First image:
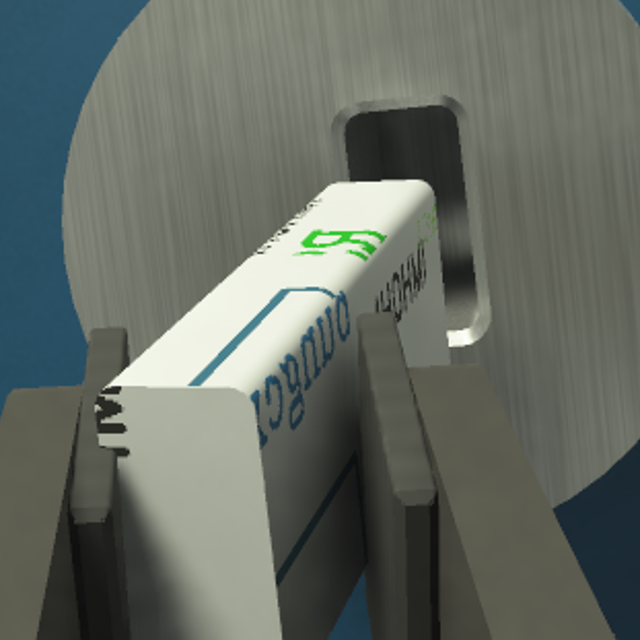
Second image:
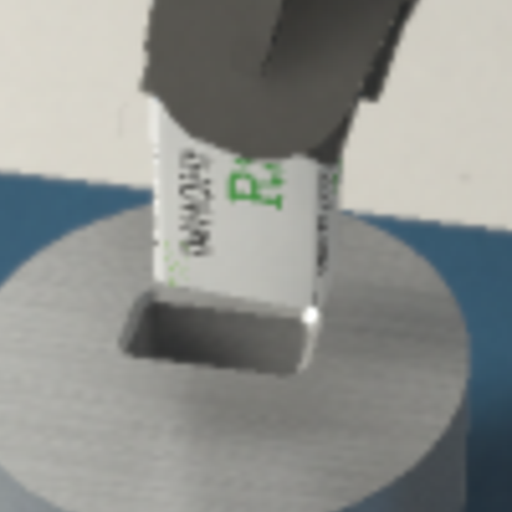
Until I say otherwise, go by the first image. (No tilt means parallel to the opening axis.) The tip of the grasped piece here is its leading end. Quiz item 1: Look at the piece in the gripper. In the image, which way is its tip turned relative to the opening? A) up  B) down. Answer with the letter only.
A

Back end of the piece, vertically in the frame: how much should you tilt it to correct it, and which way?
4°, up

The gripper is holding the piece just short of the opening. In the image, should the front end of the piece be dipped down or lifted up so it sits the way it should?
down

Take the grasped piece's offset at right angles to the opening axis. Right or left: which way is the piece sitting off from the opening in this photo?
left

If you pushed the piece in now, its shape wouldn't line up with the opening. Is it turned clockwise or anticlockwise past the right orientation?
It's turned clockwise past it.

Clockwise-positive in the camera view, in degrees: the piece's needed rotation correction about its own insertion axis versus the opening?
-2°

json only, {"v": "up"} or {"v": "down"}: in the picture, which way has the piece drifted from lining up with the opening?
{"v": "down"}

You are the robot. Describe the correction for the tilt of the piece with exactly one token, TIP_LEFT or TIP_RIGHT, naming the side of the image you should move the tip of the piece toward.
TIP_LEFT

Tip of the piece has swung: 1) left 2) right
2

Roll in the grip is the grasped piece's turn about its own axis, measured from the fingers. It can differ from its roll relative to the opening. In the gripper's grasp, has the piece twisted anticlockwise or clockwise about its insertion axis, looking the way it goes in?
Anticlockwise

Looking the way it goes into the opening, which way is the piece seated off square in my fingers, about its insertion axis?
Counterclockwise
